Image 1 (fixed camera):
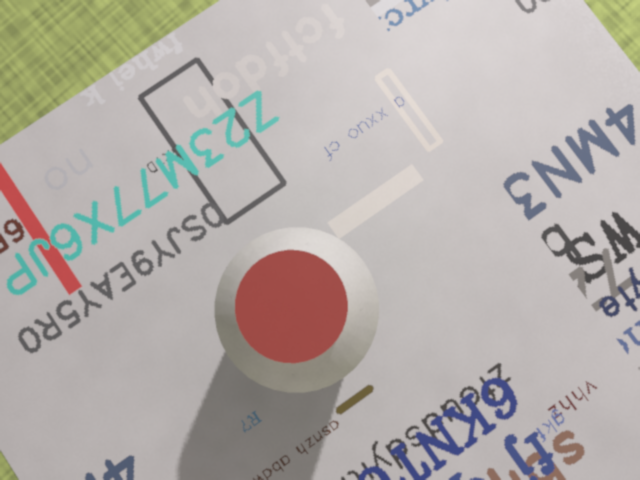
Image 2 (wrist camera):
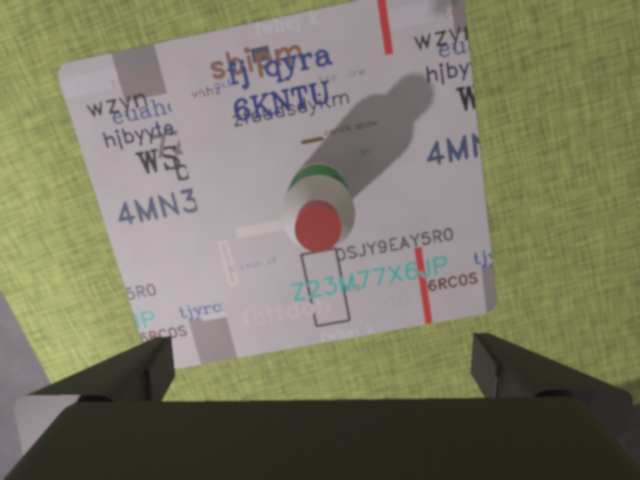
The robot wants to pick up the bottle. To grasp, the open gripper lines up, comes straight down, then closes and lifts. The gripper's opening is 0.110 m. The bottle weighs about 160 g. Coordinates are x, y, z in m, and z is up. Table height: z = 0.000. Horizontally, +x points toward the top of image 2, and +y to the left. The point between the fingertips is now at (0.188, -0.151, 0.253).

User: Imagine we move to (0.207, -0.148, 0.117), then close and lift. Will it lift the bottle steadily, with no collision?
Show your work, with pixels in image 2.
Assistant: Open fingertips: (230, 223) and (403, 221)
Their height above the table: 0.117 m
Way in: clear.
The fingers overlap it by 0.021 m from their tips.
Width at the pads: 0.027 m
Once gripped, the pads press on it head-on.
Weight: about 160 g
Center of mass: (318, 204), 0.000 m horizontally from the middle of where it's gripped
The pads can hold that.
Answer: Yes.
